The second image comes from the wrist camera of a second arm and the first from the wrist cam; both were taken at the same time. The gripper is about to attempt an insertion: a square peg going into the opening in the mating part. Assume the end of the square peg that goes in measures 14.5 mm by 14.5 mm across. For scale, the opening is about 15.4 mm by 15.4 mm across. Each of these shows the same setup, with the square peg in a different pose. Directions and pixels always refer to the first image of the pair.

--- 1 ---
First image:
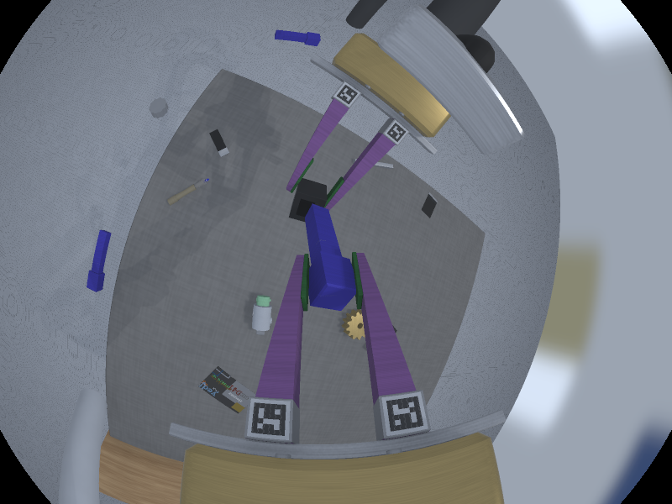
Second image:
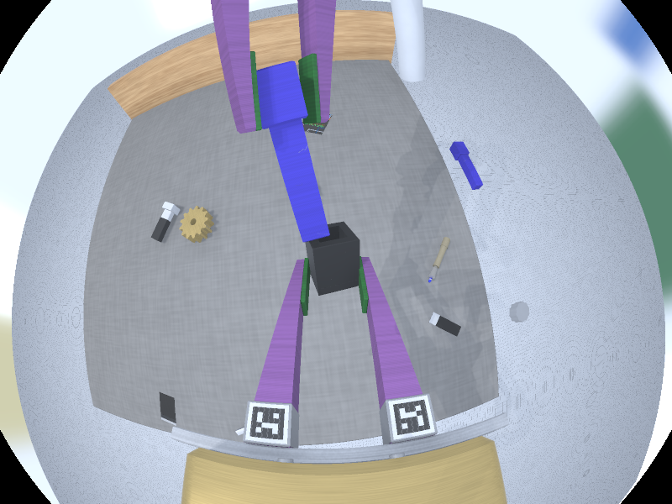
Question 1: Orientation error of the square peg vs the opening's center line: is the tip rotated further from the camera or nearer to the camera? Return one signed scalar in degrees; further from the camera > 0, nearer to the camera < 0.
-2
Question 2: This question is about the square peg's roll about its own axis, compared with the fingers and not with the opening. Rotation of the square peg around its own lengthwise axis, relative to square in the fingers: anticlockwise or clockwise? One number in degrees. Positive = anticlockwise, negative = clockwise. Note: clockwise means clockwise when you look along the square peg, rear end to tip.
-29
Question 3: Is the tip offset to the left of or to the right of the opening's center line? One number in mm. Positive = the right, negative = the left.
7.8
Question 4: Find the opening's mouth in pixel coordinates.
(307, 209)
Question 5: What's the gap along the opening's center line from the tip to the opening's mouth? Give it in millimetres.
1.5 mm

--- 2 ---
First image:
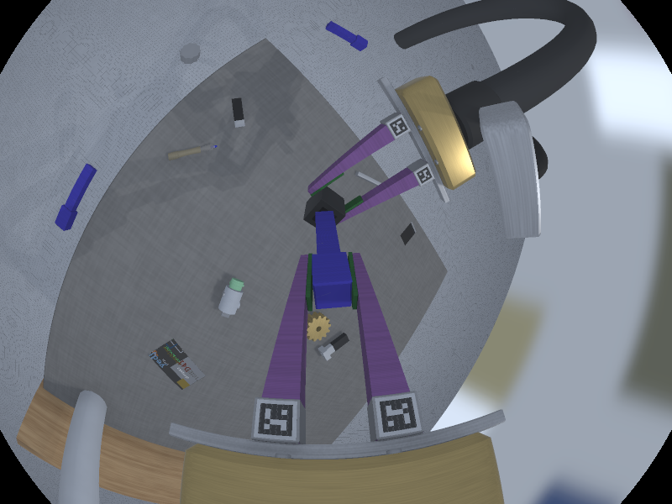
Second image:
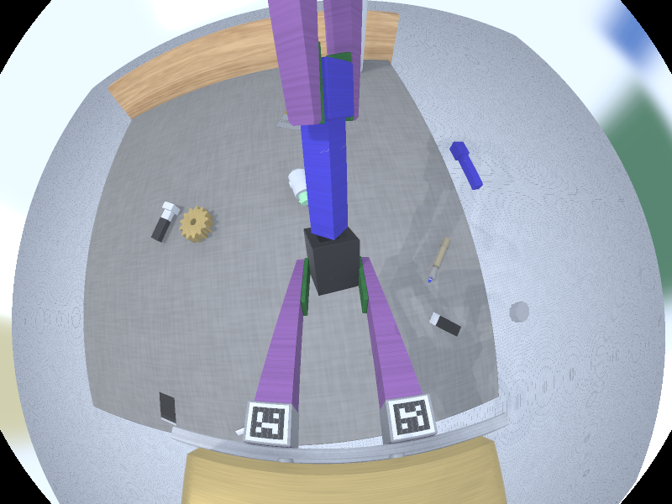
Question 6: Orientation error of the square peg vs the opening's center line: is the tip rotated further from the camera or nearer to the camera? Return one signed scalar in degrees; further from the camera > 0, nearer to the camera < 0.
4
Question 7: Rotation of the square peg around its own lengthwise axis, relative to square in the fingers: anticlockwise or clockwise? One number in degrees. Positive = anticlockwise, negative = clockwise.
1
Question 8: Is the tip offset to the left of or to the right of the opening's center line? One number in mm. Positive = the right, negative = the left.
0.2
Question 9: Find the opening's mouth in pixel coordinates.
(324, 217)
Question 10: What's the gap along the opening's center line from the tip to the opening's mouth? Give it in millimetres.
1.5 mm

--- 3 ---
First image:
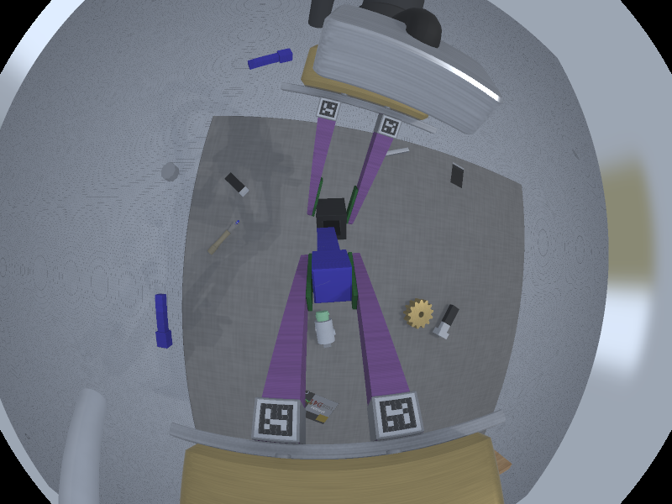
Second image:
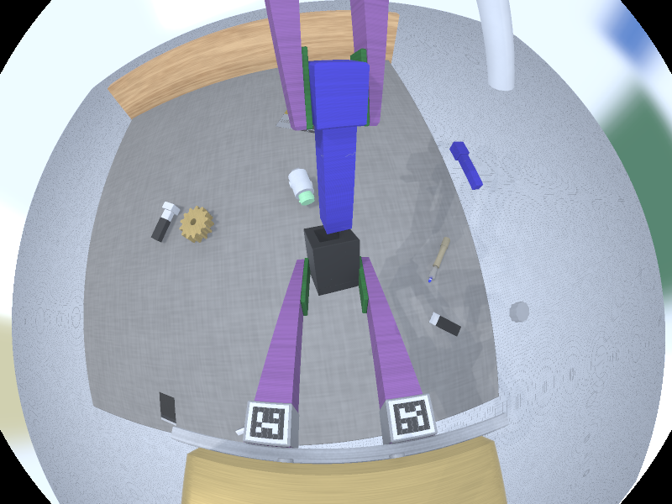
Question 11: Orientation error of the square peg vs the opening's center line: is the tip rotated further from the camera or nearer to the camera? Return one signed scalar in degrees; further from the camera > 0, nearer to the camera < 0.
18
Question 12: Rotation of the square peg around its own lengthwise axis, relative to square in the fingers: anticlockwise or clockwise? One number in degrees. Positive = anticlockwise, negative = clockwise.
0
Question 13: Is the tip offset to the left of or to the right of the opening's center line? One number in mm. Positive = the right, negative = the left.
-5.2
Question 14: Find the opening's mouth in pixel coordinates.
(331, 228)
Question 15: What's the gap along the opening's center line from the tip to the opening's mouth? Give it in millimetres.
2.4 mm

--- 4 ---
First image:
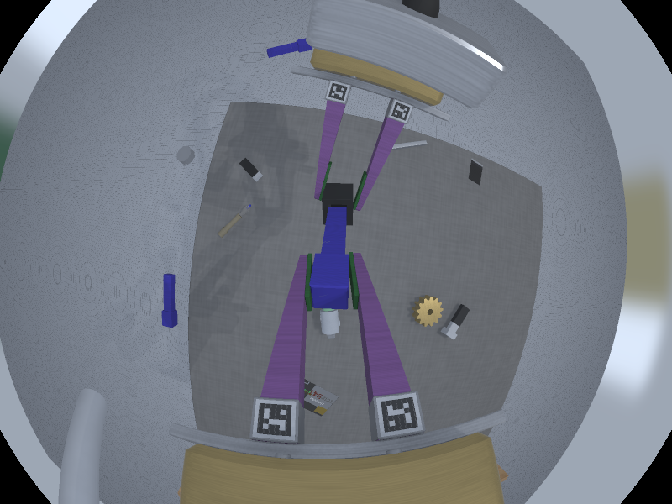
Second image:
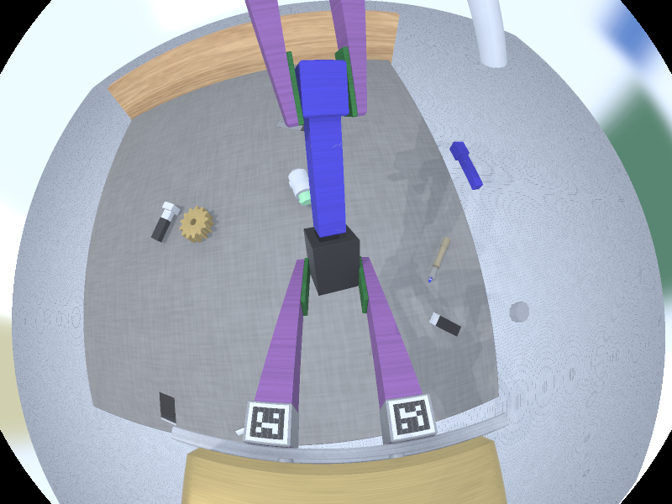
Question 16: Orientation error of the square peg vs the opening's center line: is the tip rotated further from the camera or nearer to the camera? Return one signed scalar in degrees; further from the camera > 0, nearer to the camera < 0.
0
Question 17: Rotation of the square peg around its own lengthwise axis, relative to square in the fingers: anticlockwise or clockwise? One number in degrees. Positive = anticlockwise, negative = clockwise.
0
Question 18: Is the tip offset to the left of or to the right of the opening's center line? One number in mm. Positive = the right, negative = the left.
0.1
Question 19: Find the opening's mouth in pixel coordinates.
(337, 212)
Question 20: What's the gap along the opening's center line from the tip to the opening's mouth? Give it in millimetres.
1.9 mm
